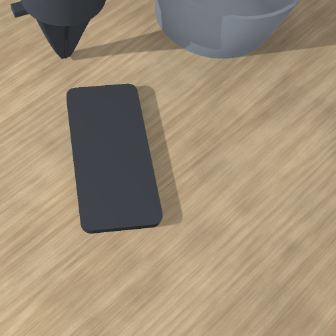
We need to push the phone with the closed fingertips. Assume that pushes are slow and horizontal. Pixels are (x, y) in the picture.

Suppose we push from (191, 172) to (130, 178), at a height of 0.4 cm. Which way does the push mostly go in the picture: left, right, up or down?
left

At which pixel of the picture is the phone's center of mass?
(110, 152)

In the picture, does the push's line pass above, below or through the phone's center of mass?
Below it

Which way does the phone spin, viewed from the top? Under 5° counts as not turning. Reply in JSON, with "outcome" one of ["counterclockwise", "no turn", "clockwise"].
{"outcome": "clockwise"}
